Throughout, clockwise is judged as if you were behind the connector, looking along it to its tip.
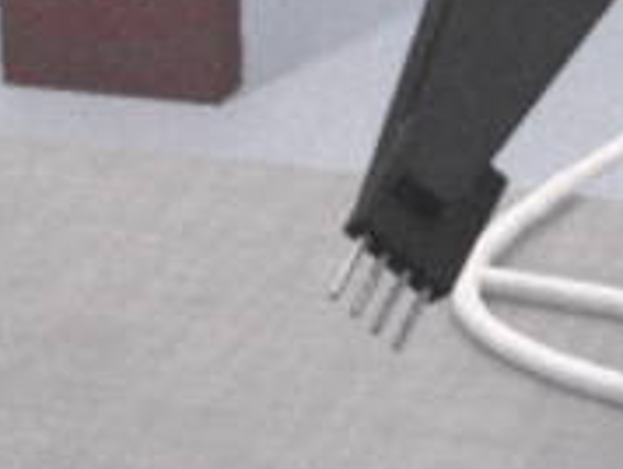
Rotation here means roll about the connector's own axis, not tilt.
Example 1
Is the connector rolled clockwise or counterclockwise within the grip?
counterclockwise
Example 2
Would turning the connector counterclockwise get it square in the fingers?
no
